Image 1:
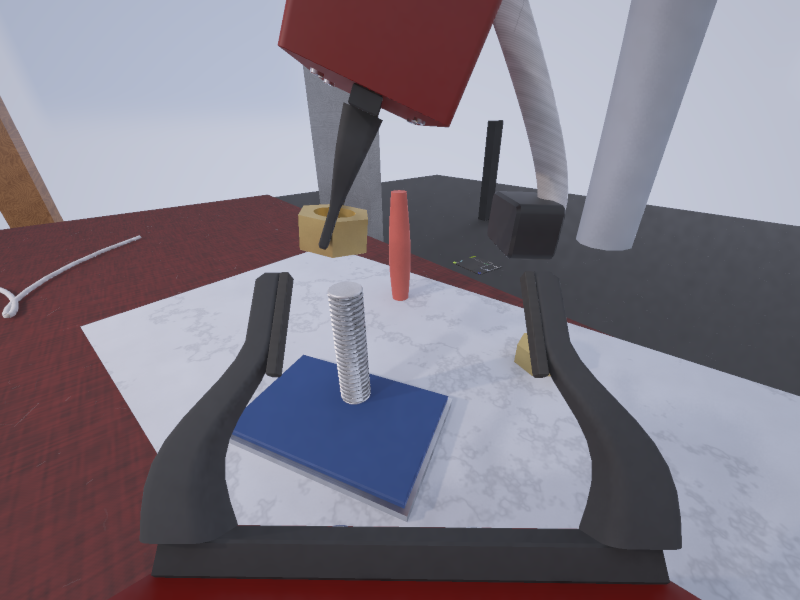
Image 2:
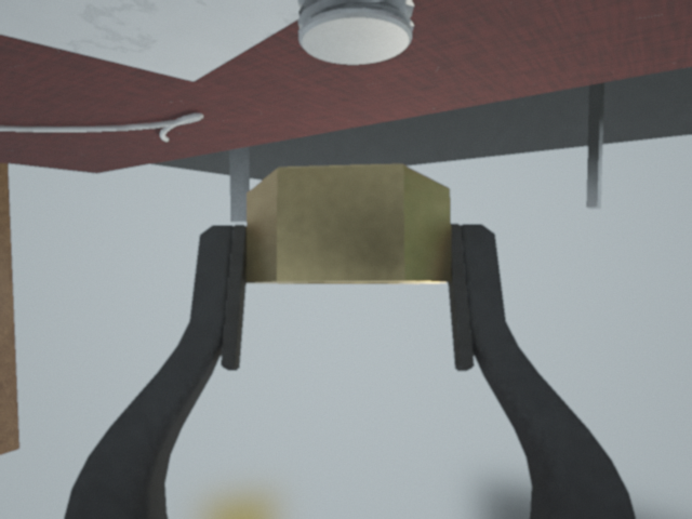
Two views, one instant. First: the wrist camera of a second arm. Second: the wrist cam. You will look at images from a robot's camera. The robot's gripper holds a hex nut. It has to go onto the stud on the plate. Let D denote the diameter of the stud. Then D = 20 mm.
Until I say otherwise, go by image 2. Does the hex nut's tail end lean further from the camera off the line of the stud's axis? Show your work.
If it were straight, the hex nut would be seen about 84° from end-on
It's seen about 77° from end-on
Its tail end leans 84 - 77 = 7° nearer to the camera, so its leading end points further from the camera
=> No

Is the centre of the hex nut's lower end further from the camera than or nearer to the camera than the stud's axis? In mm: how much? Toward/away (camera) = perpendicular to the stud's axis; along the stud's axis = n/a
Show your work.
Image 2: leading end at [346, 189], stud at [355, 43]
Image 1: leading end at [334, 245], stud at [345, 288]
Let g be the gap along the axis, d the offset away from image 2's camera, and s the offset to the right in image 2
s ≈ -1.5 mm
In image 2 it looks 23.7 mm out along the axis: 0.92 g + 0.39 d = 23.7
In image 1 it looks -3.0 mm across the axis (right is positive): -0.99 d - 0.12 s = -3.0
Solving: g = 24.4 mm, d = 3.2 mm
=> Further, 3.2 mm

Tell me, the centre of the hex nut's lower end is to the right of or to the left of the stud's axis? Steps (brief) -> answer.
Leading end at [346, 189], stud at [355, 43]
Gap along the axis ≈ 24.4 mm
Pushed straight on, it lands at [346, 51]
Its miss has a component of 8.8 px to the left
Scale that way ≈ 5.72 px/mm
Offset = 8.8 / 5.72 = 1.5 mm
=> Left
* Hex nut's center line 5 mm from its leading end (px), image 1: [334, 235]
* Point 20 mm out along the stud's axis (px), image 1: [341, 254]
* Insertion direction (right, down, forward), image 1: [0.01, 0.88, 0.48]
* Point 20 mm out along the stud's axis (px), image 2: [355, 161]
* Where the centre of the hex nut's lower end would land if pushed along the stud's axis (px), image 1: [339, 287]

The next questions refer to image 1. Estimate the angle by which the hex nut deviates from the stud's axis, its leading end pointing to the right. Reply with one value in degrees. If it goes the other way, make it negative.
-6

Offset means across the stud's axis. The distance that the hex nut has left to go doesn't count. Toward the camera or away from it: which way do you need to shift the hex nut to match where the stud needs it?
Toward

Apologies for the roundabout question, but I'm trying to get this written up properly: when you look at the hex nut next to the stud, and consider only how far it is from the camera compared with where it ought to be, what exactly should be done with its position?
Move it closer to the camera
